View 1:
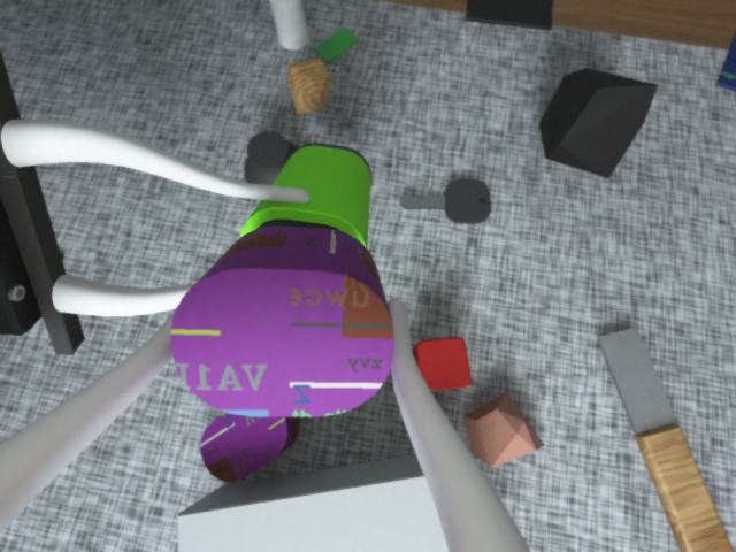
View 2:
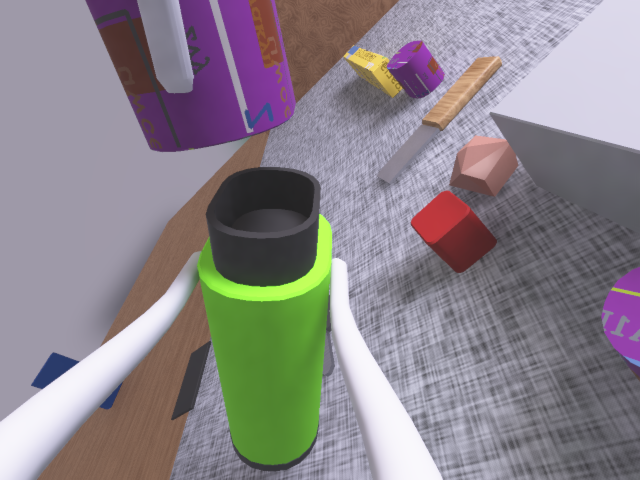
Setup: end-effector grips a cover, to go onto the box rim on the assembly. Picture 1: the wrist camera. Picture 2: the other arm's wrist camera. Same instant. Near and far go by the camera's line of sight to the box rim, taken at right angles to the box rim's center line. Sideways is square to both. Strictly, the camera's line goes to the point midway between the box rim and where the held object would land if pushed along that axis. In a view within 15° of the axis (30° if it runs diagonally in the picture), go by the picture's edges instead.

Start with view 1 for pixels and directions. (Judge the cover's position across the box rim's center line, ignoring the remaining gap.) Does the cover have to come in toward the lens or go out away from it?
out

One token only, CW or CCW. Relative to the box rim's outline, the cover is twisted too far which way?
CCW

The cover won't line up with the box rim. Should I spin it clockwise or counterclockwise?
Spin it 4° clockwise.

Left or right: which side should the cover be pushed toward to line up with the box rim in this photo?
left

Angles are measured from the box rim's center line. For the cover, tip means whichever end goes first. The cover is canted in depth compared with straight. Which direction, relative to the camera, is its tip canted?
Away from the camera

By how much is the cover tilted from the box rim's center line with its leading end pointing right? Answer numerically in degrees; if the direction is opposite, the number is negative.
-1
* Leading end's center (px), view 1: (301, 283)
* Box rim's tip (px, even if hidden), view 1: (296, 276)
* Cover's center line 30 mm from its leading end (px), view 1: (287, 342)
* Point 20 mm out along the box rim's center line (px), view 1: (281, 319)
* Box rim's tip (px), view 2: (267, 196)
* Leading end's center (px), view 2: (229, 122)
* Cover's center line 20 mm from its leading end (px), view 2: (195, 11)
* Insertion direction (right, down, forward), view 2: [-0.05, 0.82, 0.57]
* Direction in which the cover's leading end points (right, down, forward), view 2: [0.17, 0.85, 0.50]
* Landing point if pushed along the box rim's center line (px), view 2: (235, 187)
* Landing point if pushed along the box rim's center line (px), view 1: (310, 253)
